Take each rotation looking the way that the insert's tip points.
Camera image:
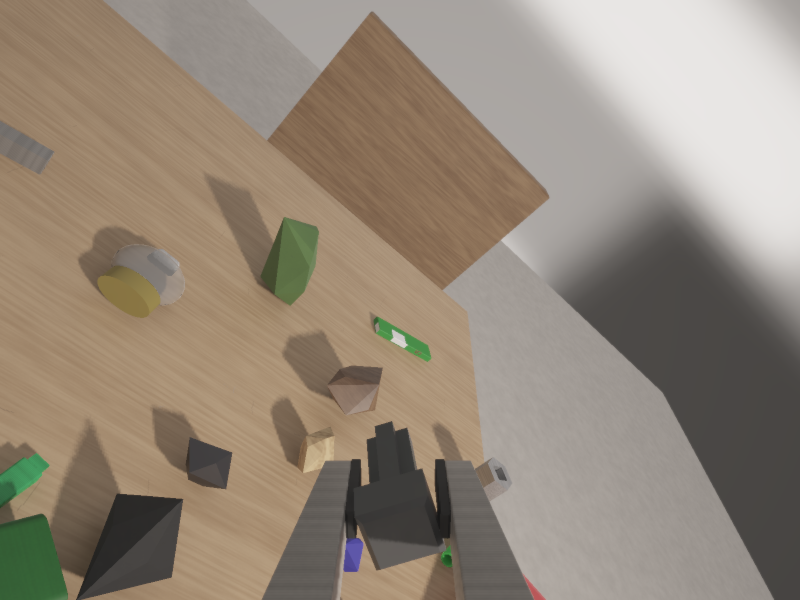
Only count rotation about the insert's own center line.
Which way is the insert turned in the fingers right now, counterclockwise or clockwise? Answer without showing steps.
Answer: Counterclockwise
